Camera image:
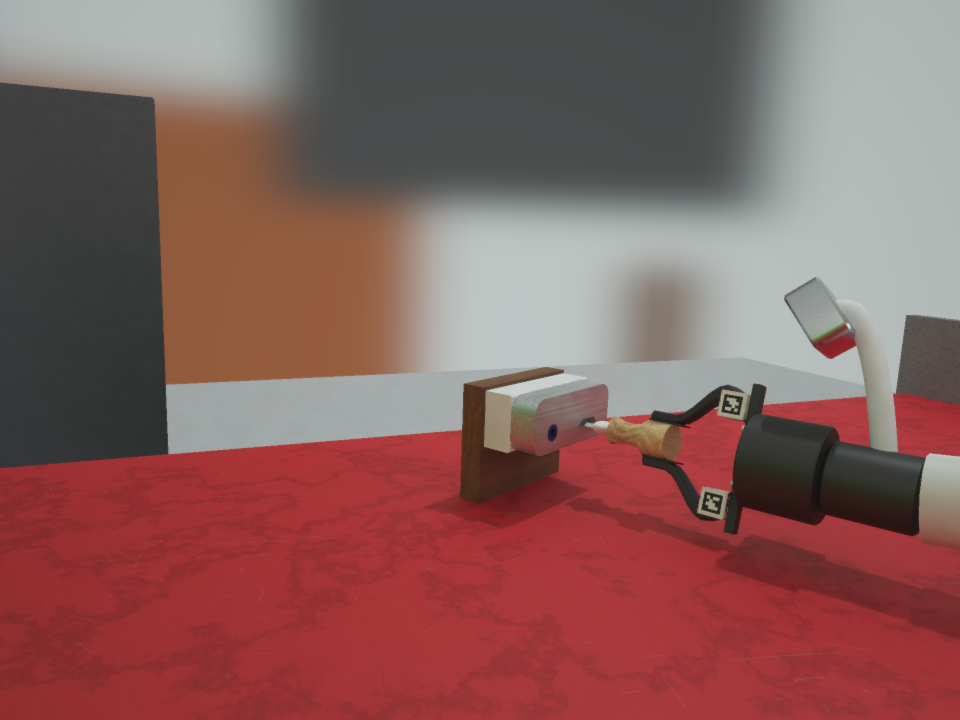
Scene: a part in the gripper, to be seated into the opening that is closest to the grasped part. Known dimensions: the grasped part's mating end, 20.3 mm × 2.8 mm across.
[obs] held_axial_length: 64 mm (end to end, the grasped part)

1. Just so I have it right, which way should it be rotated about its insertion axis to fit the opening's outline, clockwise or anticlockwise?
Anticlockwise
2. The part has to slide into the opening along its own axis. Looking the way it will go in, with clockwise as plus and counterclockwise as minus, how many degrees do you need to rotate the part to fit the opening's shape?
-17°
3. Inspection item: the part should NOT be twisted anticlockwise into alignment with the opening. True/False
False
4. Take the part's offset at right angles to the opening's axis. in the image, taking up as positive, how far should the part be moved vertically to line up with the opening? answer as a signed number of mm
+2.2 mm
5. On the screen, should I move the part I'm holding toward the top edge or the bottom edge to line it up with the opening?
top
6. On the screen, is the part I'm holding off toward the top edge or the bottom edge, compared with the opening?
bottom
